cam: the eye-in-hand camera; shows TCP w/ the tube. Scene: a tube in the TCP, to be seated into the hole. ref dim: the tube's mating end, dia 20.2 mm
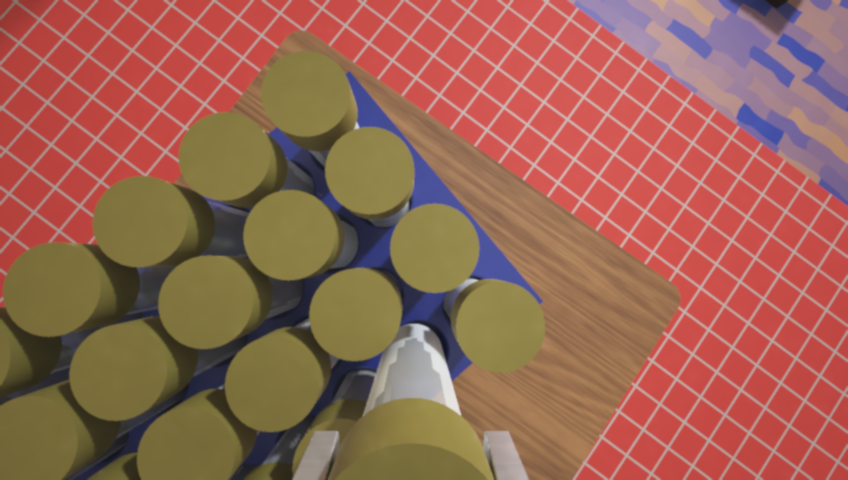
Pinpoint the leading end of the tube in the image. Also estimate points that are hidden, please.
[413, 352]
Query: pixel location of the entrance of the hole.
[418, 351]
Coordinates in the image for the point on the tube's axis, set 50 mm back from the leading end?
[412, 428]
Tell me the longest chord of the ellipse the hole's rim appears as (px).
59 px
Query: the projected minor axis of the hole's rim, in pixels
58 px
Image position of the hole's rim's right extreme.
[447, 350]
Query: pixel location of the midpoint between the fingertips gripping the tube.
[411, 456]
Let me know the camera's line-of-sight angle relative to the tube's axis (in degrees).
16.7°
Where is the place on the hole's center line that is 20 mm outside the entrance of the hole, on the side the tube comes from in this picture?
[419, 367]
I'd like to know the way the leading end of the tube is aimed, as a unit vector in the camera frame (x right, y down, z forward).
[-0.03, 0.03, 1.00]
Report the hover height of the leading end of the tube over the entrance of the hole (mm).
14.2 mm
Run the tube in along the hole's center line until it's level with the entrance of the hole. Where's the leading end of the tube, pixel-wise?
[412, 342]
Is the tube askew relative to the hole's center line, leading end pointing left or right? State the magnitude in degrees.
Right, 0.5°
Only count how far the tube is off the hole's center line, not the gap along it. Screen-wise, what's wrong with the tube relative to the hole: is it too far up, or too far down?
It's too far up on the screen.
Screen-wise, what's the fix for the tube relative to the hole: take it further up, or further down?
Take it further down on the screen.
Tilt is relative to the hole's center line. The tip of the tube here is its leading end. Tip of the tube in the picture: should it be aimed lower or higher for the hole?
lower
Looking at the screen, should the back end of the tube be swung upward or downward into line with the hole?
upward
